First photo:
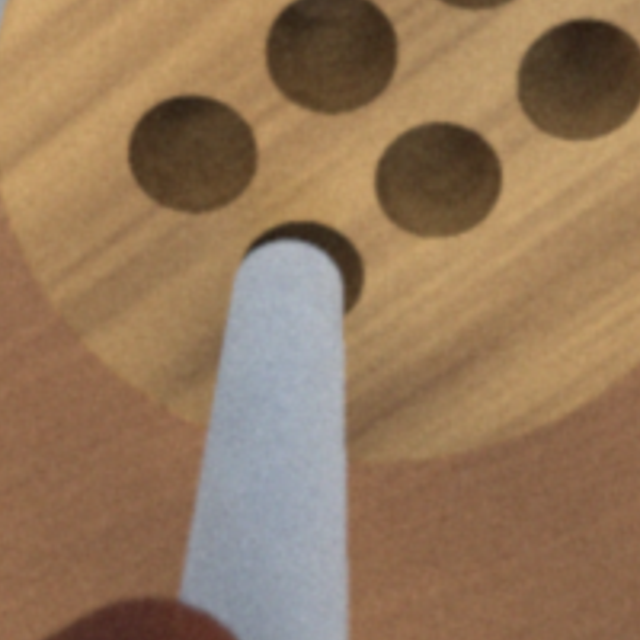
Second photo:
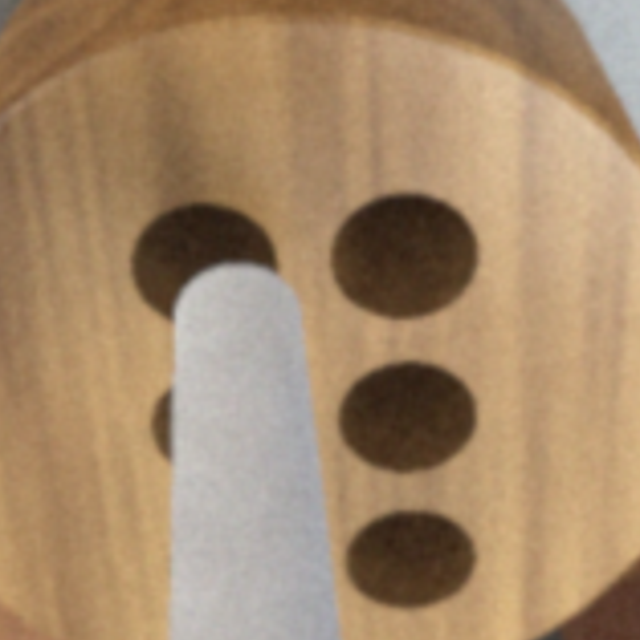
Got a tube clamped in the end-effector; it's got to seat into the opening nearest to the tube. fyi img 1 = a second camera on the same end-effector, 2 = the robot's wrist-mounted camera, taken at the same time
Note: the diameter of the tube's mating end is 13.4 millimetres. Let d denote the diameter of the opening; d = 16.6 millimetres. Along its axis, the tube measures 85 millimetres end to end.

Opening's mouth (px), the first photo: [301, 276]
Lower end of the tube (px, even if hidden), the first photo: [288, 287]
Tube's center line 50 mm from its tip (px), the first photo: [263, 606]
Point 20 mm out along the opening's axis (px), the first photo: [300, 372]
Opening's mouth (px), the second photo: [204, 267]
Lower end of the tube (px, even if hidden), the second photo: [237, 312]
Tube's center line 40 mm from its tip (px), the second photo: [251, 579]
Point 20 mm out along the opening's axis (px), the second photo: [195, 370]
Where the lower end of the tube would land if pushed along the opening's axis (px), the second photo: [239, 273]
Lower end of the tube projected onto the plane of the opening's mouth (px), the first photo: [289, 252]

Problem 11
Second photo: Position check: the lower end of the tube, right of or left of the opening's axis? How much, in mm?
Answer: Right, 3.9 mm

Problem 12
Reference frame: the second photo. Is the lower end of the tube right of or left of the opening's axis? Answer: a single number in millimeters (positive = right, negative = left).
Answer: +3.9

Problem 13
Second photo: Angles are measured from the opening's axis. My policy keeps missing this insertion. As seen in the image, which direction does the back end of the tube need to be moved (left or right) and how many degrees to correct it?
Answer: Left, 3 degrees

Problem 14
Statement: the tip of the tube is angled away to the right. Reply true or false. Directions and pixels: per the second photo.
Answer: false

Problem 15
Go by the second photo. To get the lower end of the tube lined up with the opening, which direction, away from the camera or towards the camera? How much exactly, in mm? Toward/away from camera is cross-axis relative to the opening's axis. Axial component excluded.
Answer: Towards, 0.4 mm
